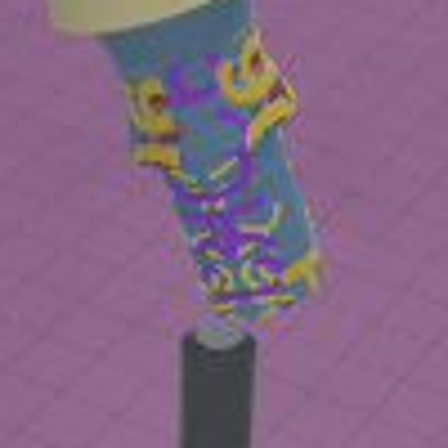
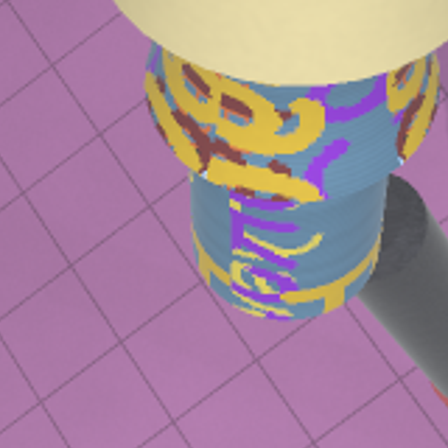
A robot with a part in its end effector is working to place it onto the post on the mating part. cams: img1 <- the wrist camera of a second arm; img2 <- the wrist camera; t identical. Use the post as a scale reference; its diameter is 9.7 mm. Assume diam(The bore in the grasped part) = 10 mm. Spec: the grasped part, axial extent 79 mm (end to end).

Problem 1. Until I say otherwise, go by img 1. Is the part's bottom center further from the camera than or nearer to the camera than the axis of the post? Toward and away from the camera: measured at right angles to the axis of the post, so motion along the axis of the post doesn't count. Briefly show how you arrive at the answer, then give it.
Img 1: bottom at (266, 288), post at (219, 333)
Img 2: bottom at (285, 239), post at (366, 219)
Let g be the gap along the axis, d the offset away from img 1's camera, and s the offset to the right in img 1
s ≈ 5.7 mm
In img 1 it looks 5.6 mm out along the axis: 0.8 g + 0.6 d - 0.01 s = 5.6
In img 2 it looks 2.5 mm out along the axis: 0.37 g - 0.81 d - 0.46 s = 2.5
Solving: g = 8.8 mm, d = -2.3 mm
Answer: Nearer

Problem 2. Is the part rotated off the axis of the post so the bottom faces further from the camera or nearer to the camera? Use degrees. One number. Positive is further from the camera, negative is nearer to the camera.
-9

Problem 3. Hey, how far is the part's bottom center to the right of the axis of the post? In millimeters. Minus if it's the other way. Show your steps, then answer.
Bottom at (266, 288), post at (219, 333)
Gap along the axis ≈ 8.8 mm
Pushed straight on, it lands at (263, 346)
Its miss has a component of 45.3 px to the right
Scale that way ≈ 7.99 px/mm
Offset = 45.3 / 7.99 = 5.7 mm
Answer: 5.7

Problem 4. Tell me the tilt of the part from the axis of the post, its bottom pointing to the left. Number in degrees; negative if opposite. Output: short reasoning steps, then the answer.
Bottom at (266, 288)
30 mm back along its center line: (189, 61)
If it were straight, that would be at (278, 67)
The difference has a component of 88.7 px to the left
At about 8.94 px/mm, that's 88.7 / 8.94 = 9.9 mm
Its top leans asin(9.9 / 30) = 19° that way, so its bottom points to the right
Answer: -19

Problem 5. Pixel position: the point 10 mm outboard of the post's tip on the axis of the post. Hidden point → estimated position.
(221, 267)

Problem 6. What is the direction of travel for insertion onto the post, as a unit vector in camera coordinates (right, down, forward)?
[-0.04, 0.76, 0.65]

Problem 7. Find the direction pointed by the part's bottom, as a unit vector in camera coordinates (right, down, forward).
[0.29, 0.81, 0.50]

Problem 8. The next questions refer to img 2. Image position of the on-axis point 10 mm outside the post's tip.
(337, 181)

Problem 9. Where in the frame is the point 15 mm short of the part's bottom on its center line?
(289, 134)

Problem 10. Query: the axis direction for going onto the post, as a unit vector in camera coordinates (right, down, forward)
[0.33, 0.31, 0.89]

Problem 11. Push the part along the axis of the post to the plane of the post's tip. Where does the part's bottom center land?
(313, 270)

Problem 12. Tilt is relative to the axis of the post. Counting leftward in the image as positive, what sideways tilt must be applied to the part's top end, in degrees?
16°

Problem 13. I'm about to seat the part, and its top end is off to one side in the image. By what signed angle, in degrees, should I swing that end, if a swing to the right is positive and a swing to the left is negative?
-16°
